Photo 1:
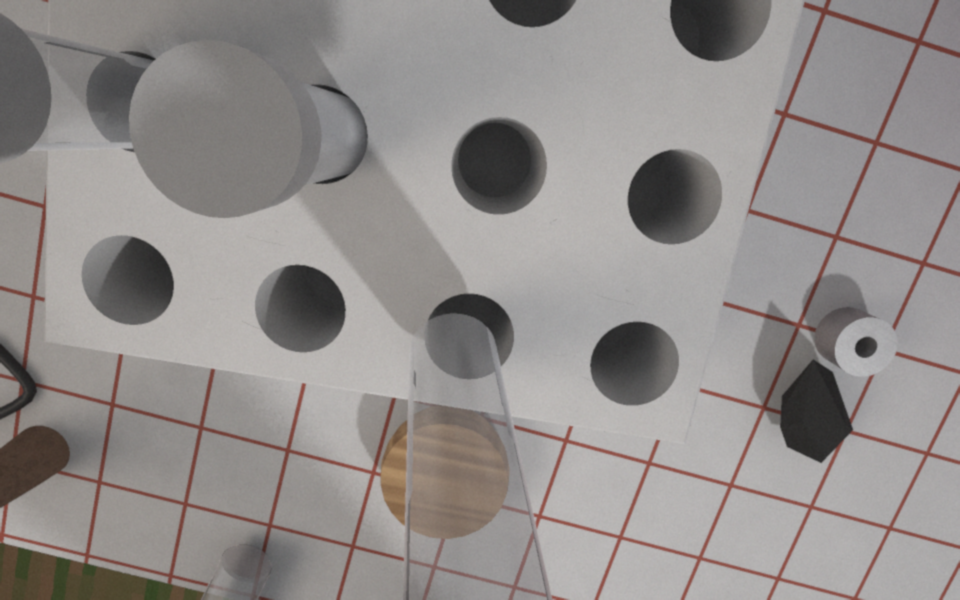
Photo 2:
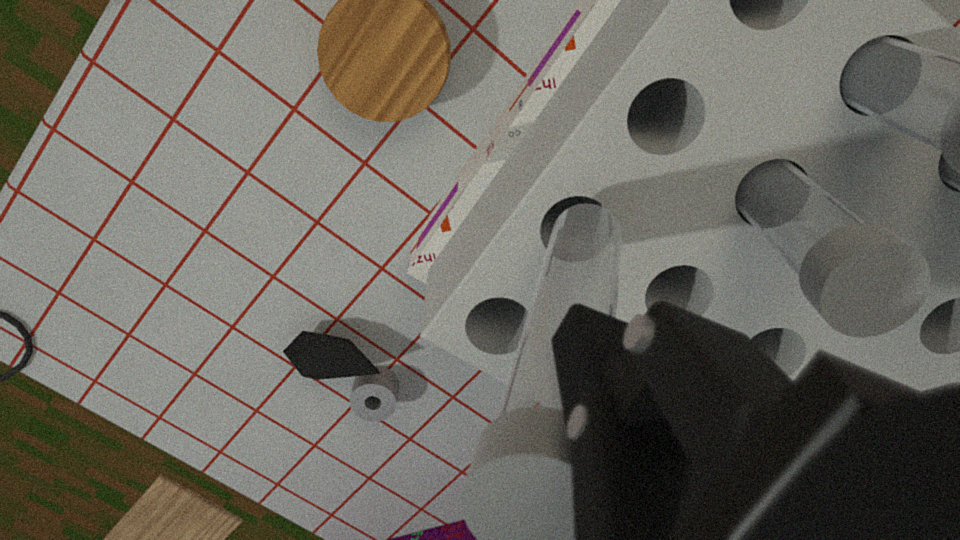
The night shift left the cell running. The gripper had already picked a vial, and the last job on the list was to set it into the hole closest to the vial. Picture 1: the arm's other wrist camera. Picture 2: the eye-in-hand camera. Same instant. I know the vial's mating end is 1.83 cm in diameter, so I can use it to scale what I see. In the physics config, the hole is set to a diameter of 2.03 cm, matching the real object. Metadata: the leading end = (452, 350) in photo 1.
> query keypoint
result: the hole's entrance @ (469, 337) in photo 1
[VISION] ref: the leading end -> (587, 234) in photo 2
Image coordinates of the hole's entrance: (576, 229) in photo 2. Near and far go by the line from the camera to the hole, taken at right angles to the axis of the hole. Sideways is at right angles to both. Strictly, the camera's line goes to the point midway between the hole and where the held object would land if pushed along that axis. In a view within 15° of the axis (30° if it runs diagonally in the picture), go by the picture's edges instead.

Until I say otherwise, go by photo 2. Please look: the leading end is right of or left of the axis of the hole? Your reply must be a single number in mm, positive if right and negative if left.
2.4

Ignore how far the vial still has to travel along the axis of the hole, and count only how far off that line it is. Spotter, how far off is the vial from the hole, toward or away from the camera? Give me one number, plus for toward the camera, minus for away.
+2.3 mm

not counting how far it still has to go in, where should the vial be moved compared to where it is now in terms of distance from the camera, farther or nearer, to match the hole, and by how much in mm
farther, 2.3 mm

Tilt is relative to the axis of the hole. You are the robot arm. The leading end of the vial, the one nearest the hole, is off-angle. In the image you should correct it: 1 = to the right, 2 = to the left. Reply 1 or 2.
2

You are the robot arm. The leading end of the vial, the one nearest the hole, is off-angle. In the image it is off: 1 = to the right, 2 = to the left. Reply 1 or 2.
1

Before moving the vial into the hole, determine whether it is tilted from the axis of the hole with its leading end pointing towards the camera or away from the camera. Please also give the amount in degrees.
4.5° away

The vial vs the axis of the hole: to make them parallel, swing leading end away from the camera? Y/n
No
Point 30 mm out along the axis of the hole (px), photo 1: (466, 385)
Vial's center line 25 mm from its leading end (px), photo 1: (459, 420)
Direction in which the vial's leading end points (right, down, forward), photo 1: [-0.09, -0.42, 0.90]
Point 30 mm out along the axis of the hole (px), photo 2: (592, 280)
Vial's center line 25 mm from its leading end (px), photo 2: (579, 277)
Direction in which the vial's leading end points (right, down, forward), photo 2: [0.21, -0.45, 0.87]
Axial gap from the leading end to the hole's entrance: 9.8 mm
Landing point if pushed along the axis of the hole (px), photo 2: (582, 220)
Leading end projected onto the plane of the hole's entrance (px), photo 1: (454, 336)

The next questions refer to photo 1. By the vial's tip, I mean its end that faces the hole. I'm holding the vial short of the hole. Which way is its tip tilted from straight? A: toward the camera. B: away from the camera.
A

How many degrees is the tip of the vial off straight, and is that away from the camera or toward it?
10.9°, toward the camera
